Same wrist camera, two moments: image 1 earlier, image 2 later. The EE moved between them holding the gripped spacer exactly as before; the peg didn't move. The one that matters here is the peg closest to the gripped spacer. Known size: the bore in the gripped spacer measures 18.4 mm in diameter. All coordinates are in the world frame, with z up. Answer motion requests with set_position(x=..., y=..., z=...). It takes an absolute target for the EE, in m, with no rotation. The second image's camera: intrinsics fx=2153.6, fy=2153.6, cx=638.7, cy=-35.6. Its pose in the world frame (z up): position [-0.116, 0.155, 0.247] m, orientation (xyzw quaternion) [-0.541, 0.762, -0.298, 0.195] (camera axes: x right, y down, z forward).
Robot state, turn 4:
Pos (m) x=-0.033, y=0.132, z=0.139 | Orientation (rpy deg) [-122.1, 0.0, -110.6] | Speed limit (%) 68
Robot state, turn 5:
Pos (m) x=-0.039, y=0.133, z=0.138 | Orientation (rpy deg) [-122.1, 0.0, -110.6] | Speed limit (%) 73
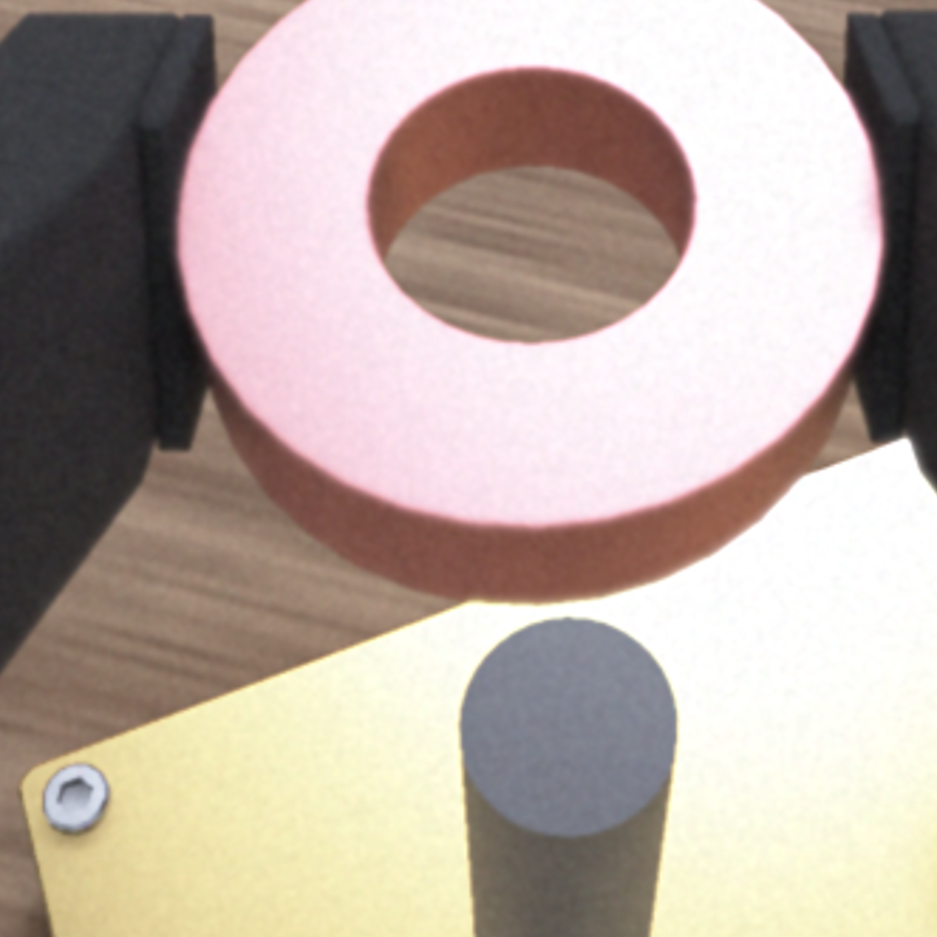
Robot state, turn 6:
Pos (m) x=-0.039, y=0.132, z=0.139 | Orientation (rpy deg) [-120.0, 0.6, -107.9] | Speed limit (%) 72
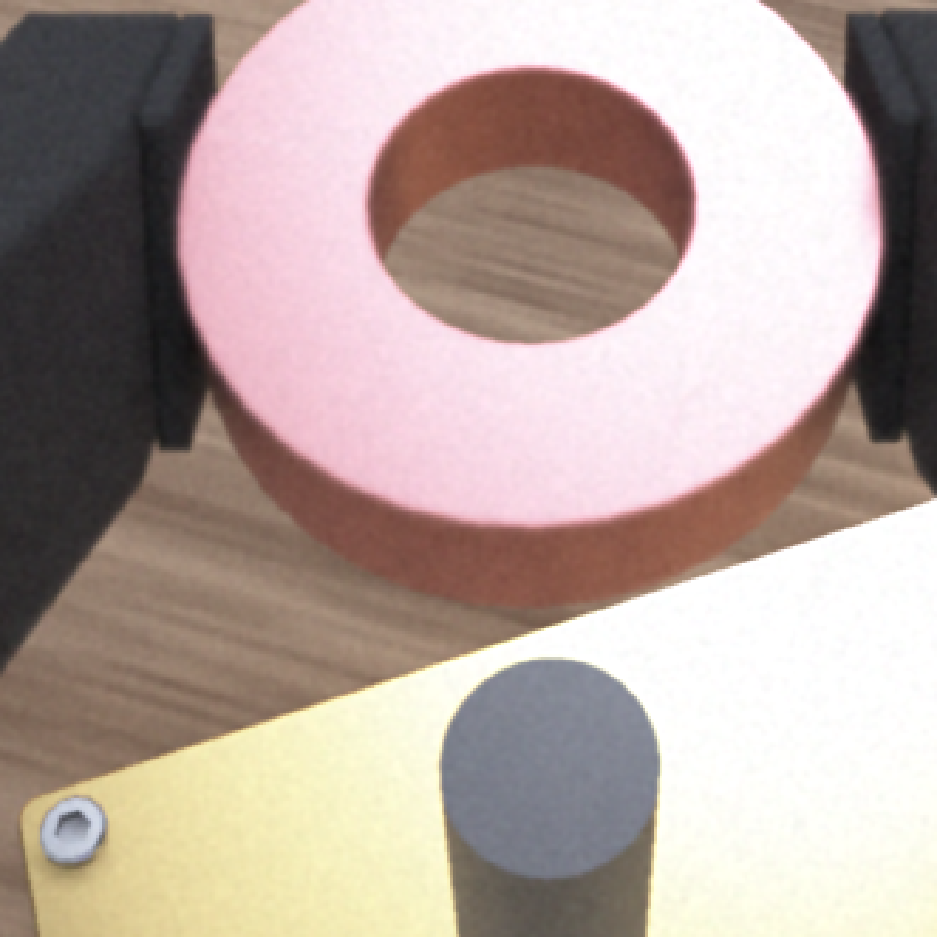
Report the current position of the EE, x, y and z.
x=-0.039, y=0.132, z=0.139
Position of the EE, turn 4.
x=-0.033, y=0.132, z=0.139
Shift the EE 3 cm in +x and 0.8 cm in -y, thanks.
set_position(x=-0.009, y=0.124, z=0.139)
